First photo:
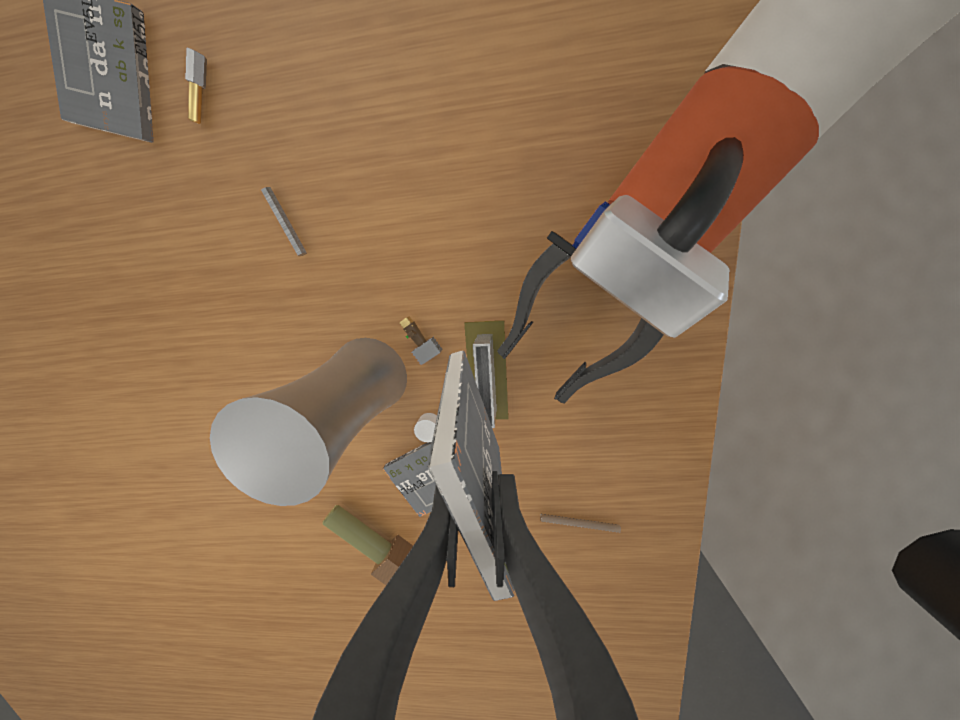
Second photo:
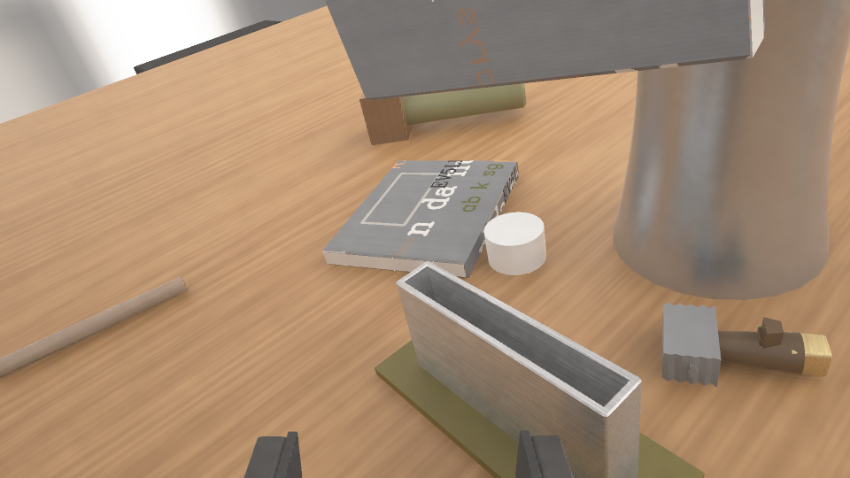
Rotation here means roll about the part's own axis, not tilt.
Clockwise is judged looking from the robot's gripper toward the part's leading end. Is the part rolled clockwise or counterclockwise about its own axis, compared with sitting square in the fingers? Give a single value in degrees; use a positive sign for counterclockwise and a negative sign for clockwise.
+17.8
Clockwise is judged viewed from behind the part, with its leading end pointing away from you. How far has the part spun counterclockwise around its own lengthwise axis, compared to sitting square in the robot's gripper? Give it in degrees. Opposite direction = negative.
+17.8
